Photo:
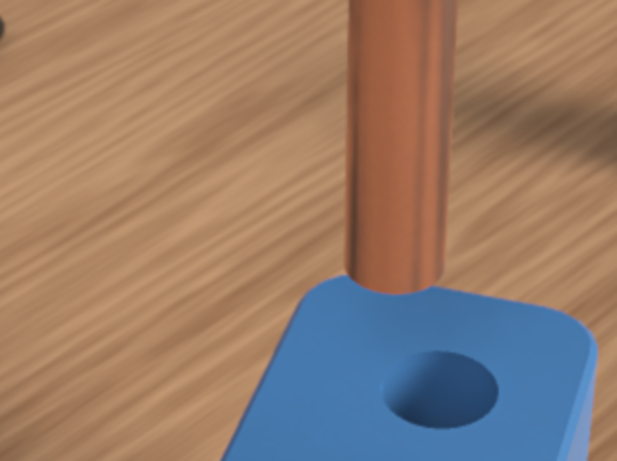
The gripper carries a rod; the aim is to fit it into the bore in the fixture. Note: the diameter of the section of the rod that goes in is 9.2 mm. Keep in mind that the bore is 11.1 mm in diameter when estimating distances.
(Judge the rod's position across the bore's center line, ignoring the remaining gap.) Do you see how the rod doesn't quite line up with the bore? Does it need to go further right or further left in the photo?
It needs to go further right.
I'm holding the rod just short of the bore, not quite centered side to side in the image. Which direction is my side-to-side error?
Leftward.
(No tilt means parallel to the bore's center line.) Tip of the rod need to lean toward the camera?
No
